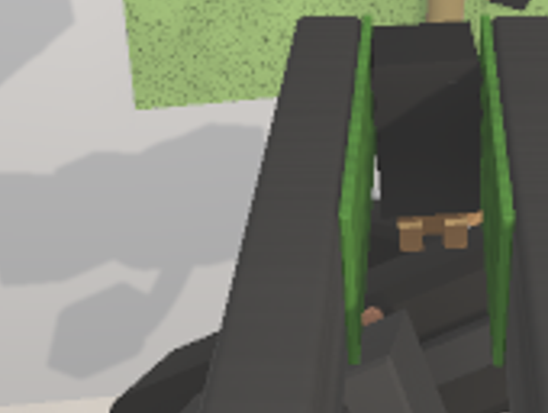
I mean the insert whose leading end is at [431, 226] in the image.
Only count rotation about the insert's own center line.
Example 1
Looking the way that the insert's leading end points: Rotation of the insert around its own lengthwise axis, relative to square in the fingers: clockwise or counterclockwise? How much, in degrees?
counterclockwise, 4°
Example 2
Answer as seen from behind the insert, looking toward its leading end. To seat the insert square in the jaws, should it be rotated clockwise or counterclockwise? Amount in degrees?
clockwise, 4°
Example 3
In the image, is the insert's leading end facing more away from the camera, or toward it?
away
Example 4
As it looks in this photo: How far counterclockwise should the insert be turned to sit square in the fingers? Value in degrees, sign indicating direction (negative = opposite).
-4
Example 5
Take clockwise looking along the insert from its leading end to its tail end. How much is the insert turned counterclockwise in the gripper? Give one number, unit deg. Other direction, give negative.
-4
